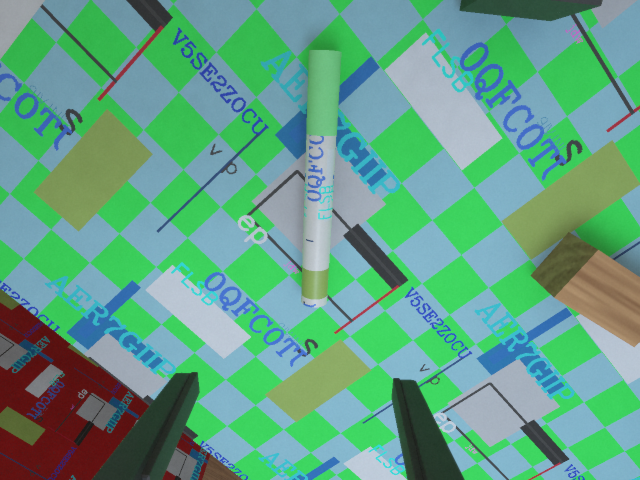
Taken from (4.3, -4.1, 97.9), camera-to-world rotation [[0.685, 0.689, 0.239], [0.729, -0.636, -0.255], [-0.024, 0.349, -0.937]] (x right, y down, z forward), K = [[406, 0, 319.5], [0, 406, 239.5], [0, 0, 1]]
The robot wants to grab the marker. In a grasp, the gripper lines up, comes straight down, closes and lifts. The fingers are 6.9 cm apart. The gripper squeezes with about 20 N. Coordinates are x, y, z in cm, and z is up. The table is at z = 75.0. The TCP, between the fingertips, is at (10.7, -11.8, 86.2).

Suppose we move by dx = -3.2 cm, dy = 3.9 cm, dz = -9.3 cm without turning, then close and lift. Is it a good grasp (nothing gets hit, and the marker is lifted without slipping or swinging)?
No

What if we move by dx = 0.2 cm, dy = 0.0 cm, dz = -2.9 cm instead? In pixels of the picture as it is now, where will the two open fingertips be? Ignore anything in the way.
(223, 338) and (385, 342)

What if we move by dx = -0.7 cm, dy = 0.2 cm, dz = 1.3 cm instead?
(174, 391) and (388, 398)
